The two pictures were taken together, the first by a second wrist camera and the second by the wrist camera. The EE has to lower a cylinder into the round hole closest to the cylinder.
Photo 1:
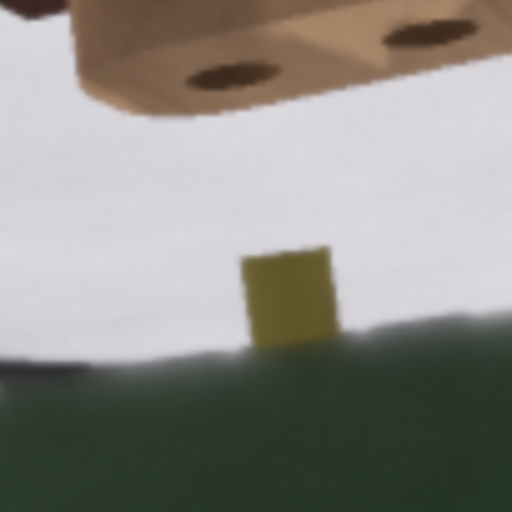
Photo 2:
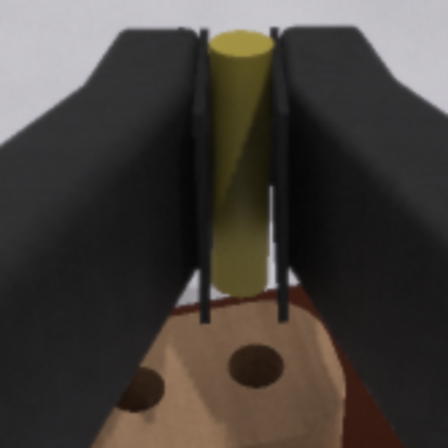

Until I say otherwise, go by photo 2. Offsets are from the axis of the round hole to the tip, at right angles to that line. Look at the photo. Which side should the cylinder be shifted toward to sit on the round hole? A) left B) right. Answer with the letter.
B

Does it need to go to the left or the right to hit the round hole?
right

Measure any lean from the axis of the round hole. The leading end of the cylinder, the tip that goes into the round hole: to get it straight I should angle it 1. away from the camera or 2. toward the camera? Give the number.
1

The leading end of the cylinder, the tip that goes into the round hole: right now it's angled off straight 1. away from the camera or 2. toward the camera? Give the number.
2

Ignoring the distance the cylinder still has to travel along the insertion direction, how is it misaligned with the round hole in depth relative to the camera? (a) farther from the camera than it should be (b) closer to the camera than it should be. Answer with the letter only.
a

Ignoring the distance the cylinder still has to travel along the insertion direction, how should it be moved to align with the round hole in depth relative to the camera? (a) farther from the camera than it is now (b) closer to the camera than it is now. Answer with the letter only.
b

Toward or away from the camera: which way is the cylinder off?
Away from the camera
